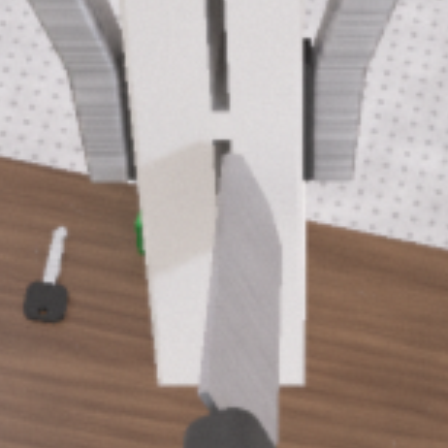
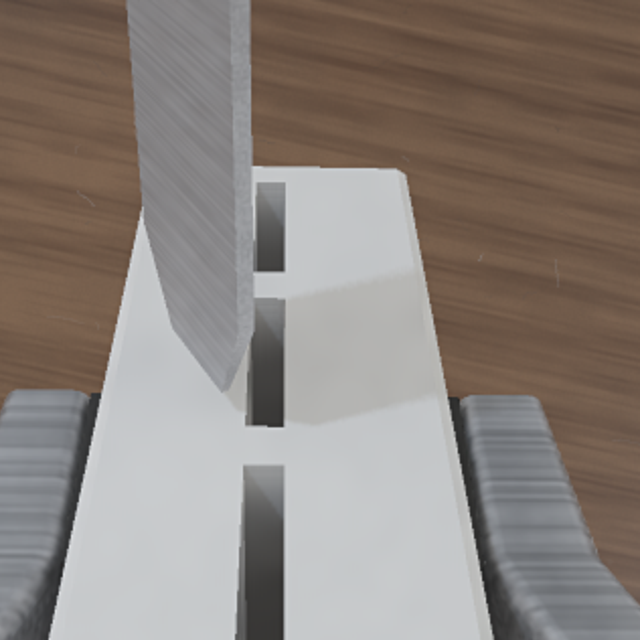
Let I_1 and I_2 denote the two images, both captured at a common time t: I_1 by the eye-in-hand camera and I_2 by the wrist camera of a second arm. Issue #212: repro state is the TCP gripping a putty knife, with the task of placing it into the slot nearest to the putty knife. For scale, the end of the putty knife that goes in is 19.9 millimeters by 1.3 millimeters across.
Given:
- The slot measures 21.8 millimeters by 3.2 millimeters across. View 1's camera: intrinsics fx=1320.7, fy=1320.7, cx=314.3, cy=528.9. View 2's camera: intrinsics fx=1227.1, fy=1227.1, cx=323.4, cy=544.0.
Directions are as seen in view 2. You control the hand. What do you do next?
Turn the putty knife 25° clockwise, as seen from its tail end. Shift the putty knife 5.7 mm to the right and 4.0 mm further from the camera. Then slide it straight in.
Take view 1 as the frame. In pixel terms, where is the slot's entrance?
(225, 195)
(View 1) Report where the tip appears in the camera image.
(254, 181)
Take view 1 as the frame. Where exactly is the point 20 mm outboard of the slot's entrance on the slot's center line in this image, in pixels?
(219, 256)
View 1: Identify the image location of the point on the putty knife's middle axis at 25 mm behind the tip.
(250, 254)
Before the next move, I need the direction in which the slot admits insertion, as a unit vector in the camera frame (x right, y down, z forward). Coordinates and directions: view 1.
[0.00, -0.69, 0.72]
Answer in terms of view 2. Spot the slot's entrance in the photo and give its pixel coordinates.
(266, 357)
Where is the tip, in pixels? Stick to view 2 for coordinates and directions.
(199, 358)
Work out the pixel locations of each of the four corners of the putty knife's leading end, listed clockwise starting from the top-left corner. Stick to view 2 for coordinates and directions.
(172, 328), (179, 326), (228, 390), (221, 392)
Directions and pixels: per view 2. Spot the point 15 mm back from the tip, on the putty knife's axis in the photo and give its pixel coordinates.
(191, 188)
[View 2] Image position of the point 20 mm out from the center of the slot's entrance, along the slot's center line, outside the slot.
(266, 131)
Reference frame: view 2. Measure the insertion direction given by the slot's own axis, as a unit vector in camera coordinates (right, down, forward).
[-0.03, 0.77, 0.63]
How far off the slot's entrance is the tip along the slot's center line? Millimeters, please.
2.3 mm
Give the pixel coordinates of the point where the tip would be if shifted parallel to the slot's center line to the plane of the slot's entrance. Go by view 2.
(200, 382)
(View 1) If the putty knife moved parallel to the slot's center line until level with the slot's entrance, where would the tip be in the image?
(255, 174)
